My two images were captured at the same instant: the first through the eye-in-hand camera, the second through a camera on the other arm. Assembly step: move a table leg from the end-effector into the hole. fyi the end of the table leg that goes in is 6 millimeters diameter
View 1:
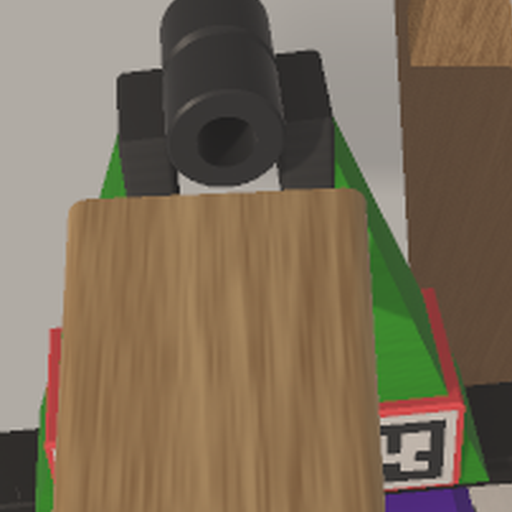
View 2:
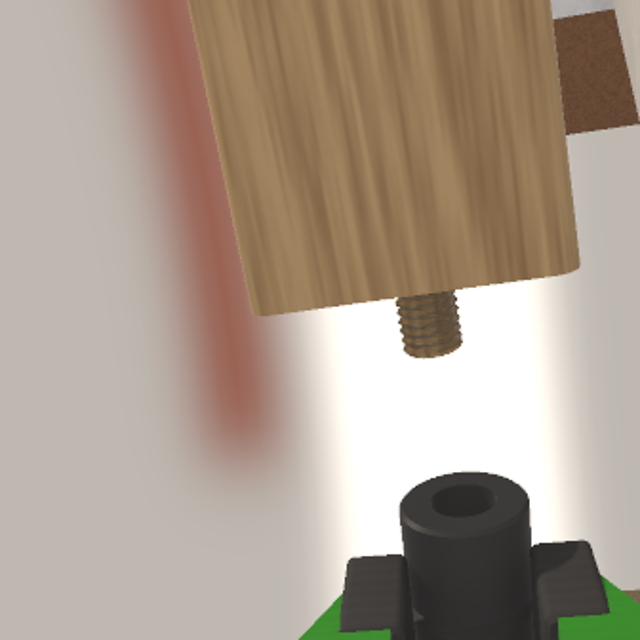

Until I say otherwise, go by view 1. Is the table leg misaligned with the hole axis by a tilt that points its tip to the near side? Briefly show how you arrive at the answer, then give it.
Tip at (219, 230)
30 mm back along its center line: (221, 460)
If it were straight, that would be at (240, 453)
The difference has a component of 5.7 px to the far side
At about 7.17 px/mm, that's 5.7 / 7.17 = 0.8 mm
Its tail end leans asin(0.8 / 30) = 2° that way, so its tip points to the near side
Answer: yes
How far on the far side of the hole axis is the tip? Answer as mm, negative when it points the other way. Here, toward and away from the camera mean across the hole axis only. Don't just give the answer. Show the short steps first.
View 1: tip at (219, 230), hole at (226, 142)
View 2: tip at (433, 347), hole at (463, 500)
Let g be the gap along the axis, d the offset away from view 1's camera, and s the offset to the right in view 1
s ≈ -1.6 mm
In view 1 it looks 8.8 mm out along the axis: 0.6 g + 0.8 d + 0.01 s = 8.8
In view 2 it looks 15.1 mm out along the axis: 0.87 g - 0.49 d = 15.1
Solving: g = 16.6 mm, d = -1.4 mm
Answer: -1.4
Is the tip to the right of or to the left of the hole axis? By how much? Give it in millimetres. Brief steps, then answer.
Tip at (219, 230), hole at (226, 142)
Gap along the axis ≈ 16.5 mm
Pushed straight in, it lands at (210, 133)
Its miss has a component of 14.8 px left
Scale that way ≈ 8.95 px/mm
Offset = 14.8 / 8.95 = 1.7 mm
Answer: 1.7 mm left
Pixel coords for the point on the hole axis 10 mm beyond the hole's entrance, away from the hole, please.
(232, 199)
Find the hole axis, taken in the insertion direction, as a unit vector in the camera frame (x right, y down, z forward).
[-0.01, -0.76, 0.65]
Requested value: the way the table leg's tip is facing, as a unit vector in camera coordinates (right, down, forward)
[0.04, -0.78, 0.63]
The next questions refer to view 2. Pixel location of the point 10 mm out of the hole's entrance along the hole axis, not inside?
(456, 412)
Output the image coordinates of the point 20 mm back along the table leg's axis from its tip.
(400, 138)
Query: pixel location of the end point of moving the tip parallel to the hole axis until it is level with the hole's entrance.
(447, 494)
